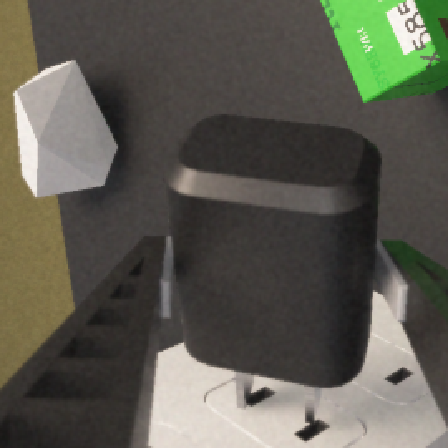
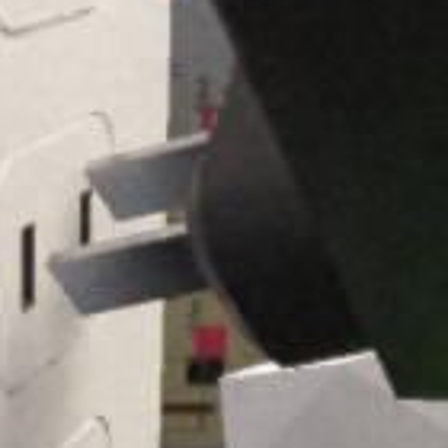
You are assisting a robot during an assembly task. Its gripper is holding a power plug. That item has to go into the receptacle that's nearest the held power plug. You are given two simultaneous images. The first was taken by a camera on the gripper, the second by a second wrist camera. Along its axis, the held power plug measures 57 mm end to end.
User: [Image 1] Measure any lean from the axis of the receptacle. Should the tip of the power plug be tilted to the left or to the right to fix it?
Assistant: The tip should be tilted to the left.

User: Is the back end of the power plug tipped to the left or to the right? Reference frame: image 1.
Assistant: left

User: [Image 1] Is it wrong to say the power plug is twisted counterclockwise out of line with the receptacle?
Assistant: No

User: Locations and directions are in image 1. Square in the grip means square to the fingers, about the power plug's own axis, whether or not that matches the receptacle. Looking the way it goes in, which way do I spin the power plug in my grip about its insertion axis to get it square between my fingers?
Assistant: Counterclockwise

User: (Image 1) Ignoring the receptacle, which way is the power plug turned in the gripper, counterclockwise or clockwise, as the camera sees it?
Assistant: It's turned clockwise in the gripper.

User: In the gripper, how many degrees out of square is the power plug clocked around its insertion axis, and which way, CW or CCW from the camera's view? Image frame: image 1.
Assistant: 18° CW

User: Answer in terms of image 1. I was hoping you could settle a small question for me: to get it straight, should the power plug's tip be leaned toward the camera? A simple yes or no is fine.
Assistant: Yes

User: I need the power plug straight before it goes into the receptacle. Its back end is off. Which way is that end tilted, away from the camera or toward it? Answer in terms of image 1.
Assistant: Toward the camera.

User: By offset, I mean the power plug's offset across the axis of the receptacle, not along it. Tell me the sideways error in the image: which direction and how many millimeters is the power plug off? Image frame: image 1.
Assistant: Left, 1 mm

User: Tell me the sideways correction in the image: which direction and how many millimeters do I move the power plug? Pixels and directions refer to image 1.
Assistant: Right, 1 mm

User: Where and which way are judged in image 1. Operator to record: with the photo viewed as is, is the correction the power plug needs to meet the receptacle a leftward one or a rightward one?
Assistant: Rightward
